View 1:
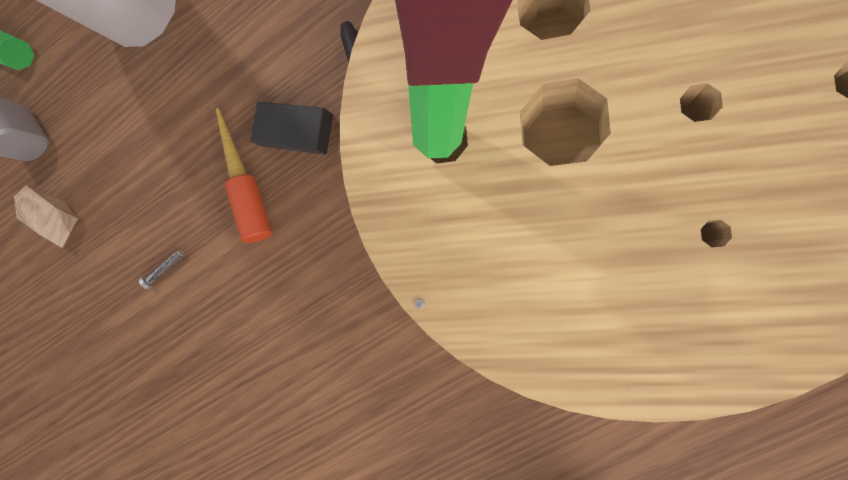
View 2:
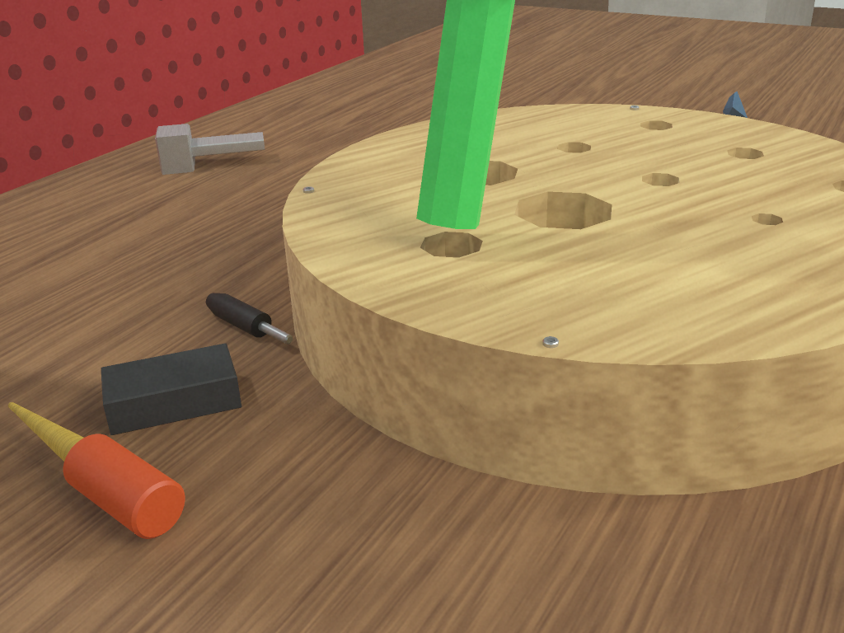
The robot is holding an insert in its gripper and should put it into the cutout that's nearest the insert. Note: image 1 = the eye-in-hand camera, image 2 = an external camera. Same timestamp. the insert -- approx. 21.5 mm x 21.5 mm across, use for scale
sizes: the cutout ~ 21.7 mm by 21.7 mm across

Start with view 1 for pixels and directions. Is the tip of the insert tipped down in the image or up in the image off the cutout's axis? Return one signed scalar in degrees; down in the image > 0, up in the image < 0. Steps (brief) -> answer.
Tip at (436, 134)
30 mm back along its center line: (438, 105)
If it were straight, that would be at (418, 113)
The difference has a component of 7.7 px up in the image
At about 2.56 px/mm, that's 7.7 / 2.56 = 3.0 mm
Its upper end leans asin(3.0 / 30) = 6° that way, so its tip points down in the image
So: 6

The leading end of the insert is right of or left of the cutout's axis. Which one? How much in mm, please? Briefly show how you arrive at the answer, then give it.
Tip at (436, 134), cutout at (444, 139)
Gap along the axis ≈ 9.2 mm
Pushed straight in, it lands at (441, 140)
Its miss has a component of 3.1 px left
Scale that way ≈ 2.1 px/mm
Offset = 3.1 / 2.1 = 1.5 mm
So: Left, 1.5 mm

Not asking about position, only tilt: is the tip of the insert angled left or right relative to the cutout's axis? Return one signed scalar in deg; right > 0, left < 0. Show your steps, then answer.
Tip at (436, 134)
30 mm back along its center line: (438, 105)
If it were straight, that would be at (418, 113)
The difference has a component of 19.0 px right
At about 2.53 px/mm, that's 19.0 / 2.53 = 7.5 mm
Its upper end leans asin(7.5 / 30) = 14° that way, so its tip points left
So: -14
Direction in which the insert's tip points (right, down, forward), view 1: [0.01, 0.15, 0.99]
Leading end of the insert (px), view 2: (447, 221)
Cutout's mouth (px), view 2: (451, 244)
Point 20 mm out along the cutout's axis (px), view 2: (450, 192)
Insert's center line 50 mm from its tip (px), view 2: (469, 78)
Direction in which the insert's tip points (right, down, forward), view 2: [-0.14, 0.95, 0.29]
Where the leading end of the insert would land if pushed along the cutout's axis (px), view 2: (448, 245)
